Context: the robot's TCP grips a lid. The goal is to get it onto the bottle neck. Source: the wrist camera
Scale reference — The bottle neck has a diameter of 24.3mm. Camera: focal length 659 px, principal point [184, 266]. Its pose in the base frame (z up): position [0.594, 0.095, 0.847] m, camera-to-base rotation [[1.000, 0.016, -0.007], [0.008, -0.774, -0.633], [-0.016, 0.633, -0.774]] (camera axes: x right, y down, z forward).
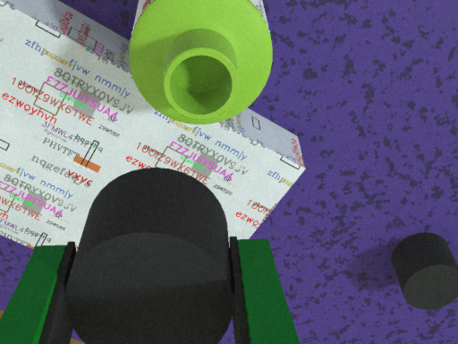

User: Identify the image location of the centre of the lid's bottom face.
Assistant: [157, 232]
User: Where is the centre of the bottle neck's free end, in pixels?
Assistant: [200, 85]
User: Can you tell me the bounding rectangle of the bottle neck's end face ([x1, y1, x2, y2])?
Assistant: [164, 50, 237, 119]
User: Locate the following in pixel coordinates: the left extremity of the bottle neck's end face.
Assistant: [164, 84]
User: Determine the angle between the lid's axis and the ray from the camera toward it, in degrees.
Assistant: 29
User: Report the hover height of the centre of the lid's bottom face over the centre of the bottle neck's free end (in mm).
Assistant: 84.6
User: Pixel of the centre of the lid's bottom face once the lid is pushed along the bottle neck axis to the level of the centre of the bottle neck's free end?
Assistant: [170, 71]
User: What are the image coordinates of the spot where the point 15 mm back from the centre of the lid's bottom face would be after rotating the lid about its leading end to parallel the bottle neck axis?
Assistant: [153, 277]
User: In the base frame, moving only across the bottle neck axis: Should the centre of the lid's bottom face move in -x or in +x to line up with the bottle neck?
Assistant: +x
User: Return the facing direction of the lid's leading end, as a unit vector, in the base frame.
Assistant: [0.00, -0.12, -0.99]
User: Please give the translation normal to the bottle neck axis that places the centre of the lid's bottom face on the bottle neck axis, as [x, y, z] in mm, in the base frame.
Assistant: [9.8, -4.5, 0.0]
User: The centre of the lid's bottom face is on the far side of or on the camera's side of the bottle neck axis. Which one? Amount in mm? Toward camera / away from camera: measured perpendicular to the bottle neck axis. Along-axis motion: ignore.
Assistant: 4.2 mm to the camera's side
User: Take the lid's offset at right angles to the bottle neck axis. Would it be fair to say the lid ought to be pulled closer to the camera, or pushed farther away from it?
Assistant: pushed
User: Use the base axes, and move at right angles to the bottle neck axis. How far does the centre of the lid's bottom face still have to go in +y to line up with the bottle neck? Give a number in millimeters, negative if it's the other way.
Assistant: -4.5
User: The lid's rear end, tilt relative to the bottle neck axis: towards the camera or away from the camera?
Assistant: towards
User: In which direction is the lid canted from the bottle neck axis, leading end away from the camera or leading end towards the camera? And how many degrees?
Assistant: 7° away
